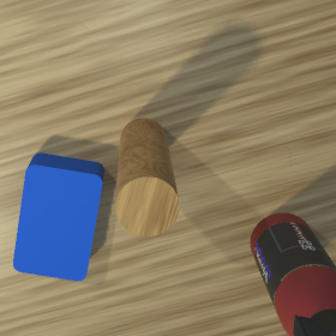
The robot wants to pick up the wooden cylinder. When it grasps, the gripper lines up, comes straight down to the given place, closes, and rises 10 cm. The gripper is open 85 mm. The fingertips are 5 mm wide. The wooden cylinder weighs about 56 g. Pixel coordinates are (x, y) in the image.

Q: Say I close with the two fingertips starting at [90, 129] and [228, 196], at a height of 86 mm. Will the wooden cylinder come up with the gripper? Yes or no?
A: No
